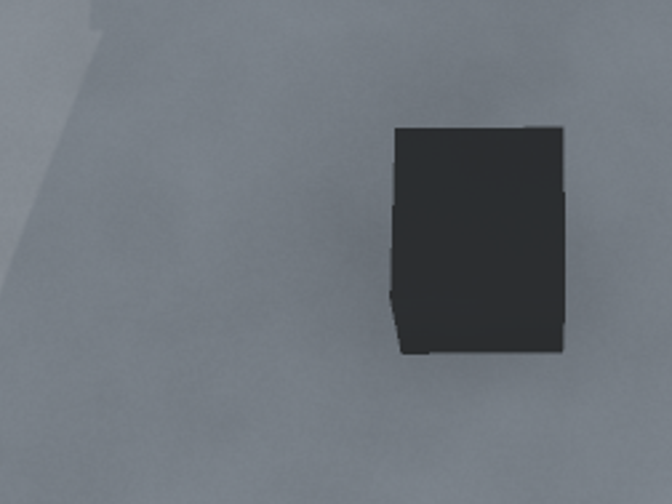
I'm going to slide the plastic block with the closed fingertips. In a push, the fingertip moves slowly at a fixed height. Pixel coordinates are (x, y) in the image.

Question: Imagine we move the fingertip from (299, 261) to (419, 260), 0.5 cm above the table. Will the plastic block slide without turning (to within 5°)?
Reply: Yes.
